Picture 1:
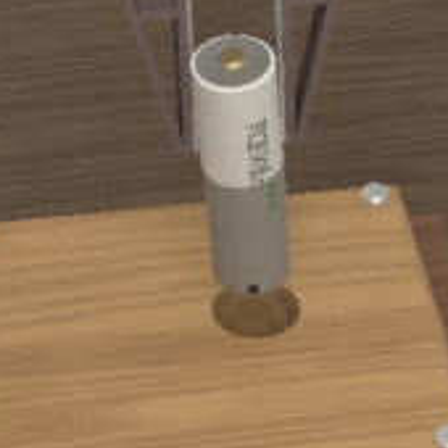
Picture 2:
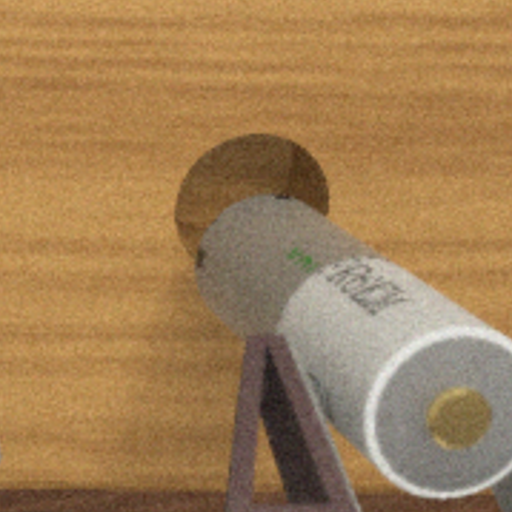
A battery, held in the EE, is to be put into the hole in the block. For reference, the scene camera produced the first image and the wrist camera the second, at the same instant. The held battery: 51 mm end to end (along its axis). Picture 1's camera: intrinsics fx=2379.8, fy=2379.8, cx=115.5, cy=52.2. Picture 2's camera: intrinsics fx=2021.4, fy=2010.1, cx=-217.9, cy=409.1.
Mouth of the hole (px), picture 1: (255, 308)
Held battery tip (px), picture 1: (252, 267)
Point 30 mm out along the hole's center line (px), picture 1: (254, 178)
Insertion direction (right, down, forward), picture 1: [0.04, 0.82, 0.57]
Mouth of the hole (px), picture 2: (252, 208)
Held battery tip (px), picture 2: (263, 262)
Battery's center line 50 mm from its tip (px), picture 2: (455, 415)
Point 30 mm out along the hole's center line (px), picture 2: (322, 311)
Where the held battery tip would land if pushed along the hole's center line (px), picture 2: (248, 239)
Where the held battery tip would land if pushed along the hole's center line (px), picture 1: (252, 296)
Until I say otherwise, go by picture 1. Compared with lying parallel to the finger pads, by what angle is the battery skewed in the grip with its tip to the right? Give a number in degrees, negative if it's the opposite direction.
+4
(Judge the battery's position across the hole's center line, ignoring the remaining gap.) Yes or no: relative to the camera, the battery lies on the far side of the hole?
Yes
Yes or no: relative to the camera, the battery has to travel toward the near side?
Yes
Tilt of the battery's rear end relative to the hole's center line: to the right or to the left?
Left
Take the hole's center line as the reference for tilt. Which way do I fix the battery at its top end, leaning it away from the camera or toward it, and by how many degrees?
Away from the camera, 6°
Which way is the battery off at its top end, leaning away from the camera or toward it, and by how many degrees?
Toward the camera, 6°
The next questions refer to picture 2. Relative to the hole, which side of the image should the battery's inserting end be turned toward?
Right
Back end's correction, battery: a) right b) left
b
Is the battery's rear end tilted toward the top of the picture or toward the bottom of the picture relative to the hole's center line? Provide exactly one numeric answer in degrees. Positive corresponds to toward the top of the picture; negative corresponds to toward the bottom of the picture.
+6
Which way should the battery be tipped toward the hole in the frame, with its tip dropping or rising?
rising
